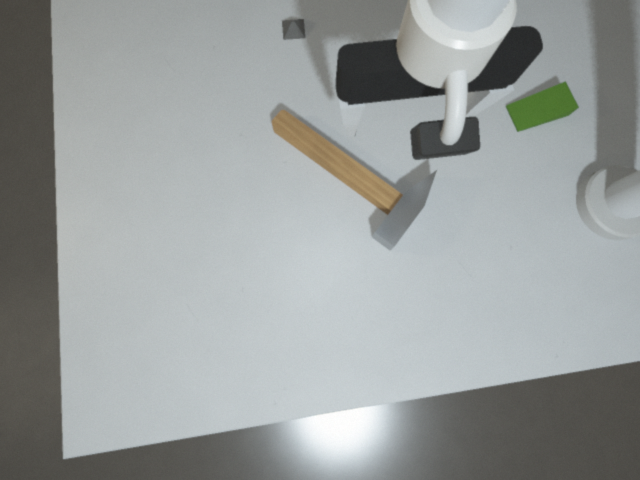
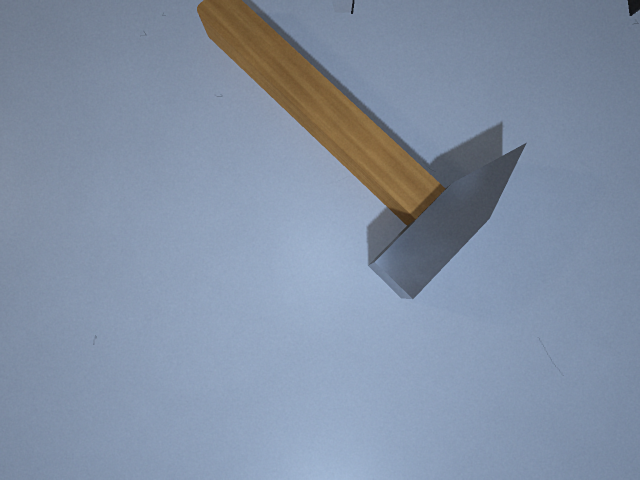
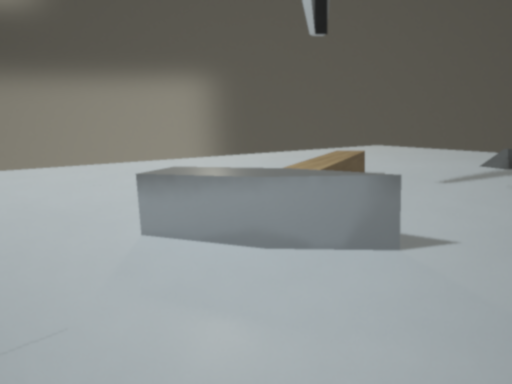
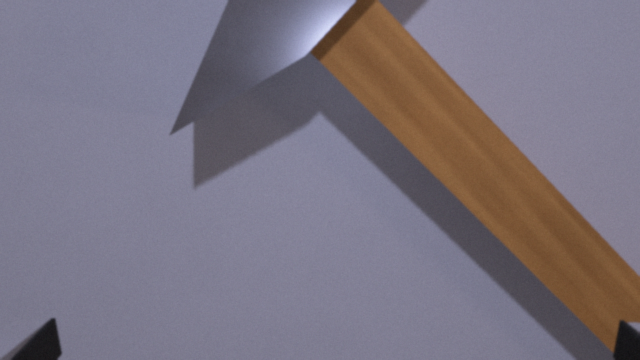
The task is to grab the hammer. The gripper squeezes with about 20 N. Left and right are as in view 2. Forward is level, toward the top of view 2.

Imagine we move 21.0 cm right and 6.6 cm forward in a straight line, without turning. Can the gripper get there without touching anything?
Yes.
